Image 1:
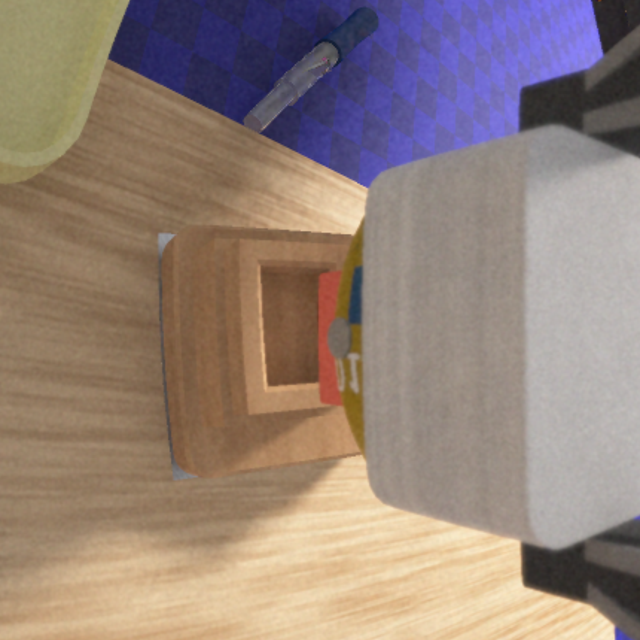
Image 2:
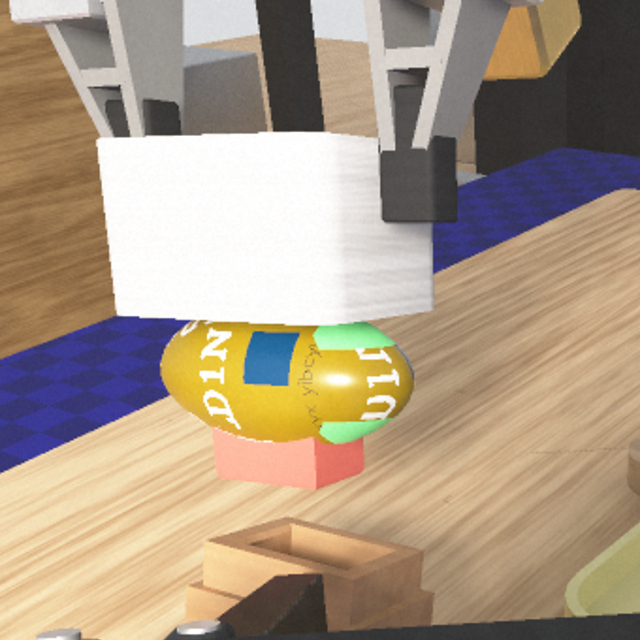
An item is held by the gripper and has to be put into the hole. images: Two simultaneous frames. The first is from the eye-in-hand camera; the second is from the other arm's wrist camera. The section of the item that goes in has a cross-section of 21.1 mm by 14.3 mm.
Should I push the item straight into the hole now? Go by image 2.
No. Swing the item's rear end 7° right, pivoting on its tip. Shift the item 5.2 mm right and 0.6 mm to the far side. Then guide it straight in.
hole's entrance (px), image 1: [300, 324]
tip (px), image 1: [351, 338]
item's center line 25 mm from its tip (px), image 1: [448, 337]
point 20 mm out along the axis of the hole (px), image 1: [354, 309]
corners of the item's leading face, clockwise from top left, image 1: [319, 277], [382, 281], [383, 394], [319, 399]
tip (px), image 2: [291, 475]
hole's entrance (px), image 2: [317, 545]
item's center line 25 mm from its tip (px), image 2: [281, 331]
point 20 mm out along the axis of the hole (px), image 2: [324, 436]
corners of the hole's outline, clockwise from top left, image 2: [242, 540], [292, 525], [390, 550], [345, 567]
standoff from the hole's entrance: 12.7 mm
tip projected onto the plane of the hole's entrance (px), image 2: [287, 544]
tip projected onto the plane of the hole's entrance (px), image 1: [318, 345]
